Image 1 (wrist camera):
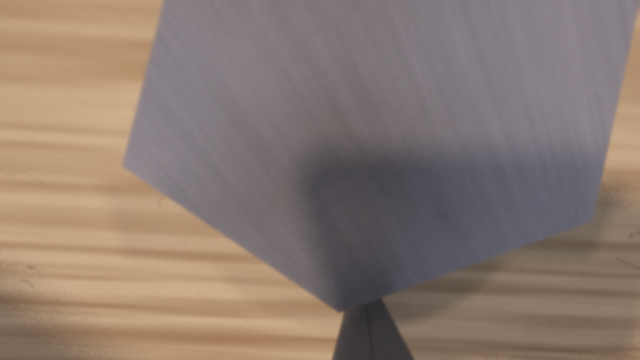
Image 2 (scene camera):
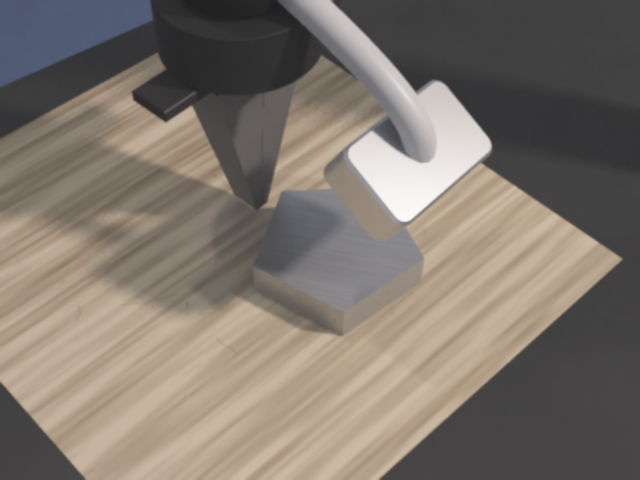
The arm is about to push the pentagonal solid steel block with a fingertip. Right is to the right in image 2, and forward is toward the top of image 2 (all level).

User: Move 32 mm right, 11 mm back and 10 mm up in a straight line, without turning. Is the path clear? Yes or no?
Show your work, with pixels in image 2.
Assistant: Path of the gripper's tip: (250, 200) to (313, 204)
Height above the table: 5 mm to 15 mm
After 9 mm, a finger hits the pentagonal solid steel block at (282, 191).
Answer: No
